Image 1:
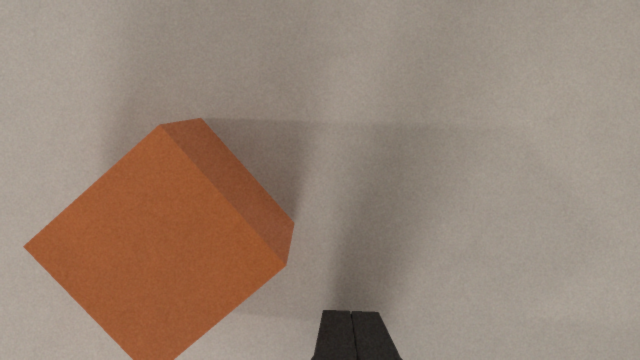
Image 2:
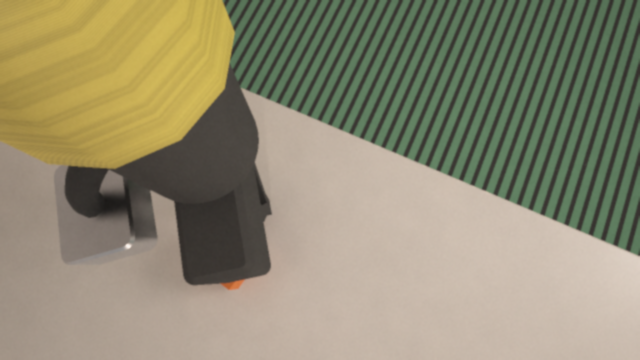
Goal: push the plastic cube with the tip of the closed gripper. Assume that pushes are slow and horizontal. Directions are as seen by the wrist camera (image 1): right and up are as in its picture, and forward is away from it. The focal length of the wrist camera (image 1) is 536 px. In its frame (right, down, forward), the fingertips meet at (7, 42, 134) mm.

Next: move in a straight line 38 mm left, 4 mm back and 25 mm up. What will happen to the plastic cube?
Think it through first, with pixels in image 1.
The push goes from (349, 347) to (194, 251).
In image 1, it goes mostly left.
The center of mass is at (179, 233). Projected to the push's height, it's at (191, 221).
The push's line passes below the center of mass.
Pushing left, below the center of mass, turns it clockwise.
Answer: It slides, and turns clockwise by about 20° (seen from above).
